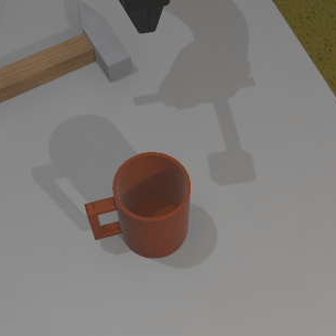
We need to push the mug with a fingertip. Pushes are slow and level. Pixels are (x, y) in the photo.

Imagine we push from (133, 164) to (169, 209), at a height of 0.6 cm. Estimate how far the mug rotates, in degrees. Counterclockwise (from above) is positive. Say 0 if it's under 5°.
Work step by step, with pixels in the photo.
In the photo, it goes mostly down.
The center of mass is at (147, 212). Projected to the push's height, it's at (148, 226).
The push's line passes right of the center of mass.
Pushing down, right of the center of mass, turns it clockwise.
Answer: -25
